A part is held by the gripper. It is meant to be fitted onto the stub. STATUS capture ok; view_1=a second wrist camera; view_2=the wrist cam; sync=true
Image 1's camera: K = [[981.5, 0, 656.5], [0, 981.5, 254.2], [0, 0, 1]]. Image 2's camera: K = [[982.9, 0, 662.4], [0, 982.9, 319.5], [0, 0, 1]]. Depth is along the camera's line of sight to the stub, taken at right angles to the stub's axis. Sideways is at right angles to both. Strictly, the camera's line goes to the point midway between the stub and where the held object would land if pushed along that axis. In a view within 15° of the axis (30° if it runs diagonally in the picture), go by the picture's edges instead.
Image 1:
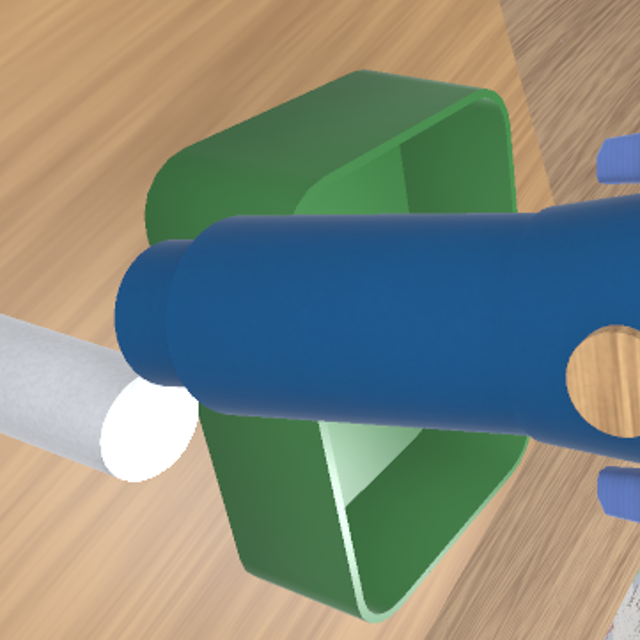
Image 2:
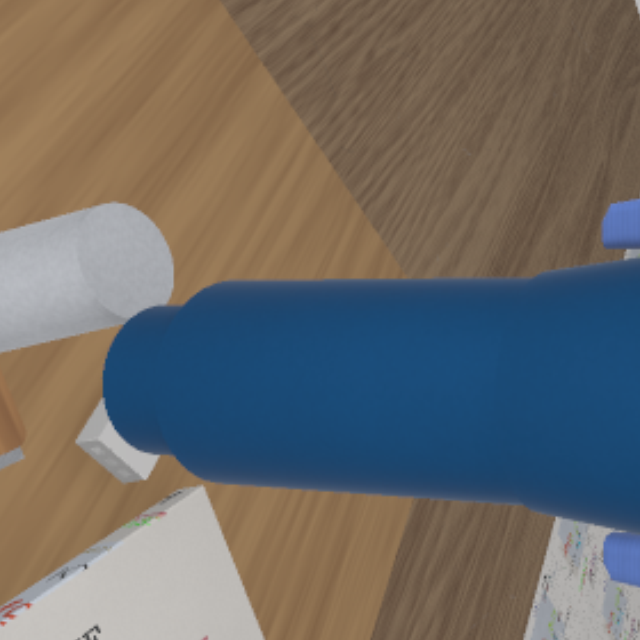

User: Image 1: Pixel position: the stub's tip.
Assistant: [152, 424]
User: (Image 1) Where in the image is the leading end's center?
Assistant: [174, 312]
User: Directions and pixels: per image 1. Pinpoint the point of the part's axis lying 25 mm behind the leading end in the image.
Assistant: [326, 317]
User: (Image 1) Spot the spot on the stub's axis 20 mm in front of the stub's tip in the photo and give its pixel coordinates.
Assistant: [261, 462]
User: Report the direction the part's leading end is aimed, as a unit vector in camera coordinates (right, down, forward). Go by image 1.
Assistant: [-0.95, 0.00, 0.32]
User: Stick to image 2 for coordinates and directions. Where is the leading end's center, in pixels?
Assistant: [164, 379]
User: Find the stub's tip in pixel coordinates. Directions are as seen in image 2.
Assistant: [128, 261]
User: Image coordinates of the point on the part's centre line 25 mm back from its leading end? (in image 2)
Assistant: [318, 384]
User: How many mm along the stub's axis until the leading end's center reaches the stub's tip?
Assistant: 2.0 mm
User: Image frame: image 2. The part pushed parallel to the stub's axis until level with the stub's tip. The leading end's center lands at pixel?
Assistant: [152, 381]
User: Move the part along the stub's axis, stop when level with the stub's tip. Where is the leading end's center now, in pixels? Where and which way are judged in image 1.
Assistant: [163, 309]
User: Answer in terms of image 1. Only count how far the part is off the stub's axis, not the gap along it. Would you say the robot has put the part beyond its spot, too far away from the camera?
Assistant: No
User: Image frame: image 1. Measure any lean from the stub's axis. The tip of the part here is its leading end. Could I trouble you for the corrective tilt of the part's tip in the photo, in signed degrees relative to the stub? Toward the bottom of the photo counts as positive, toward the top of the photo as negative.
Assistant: -11°
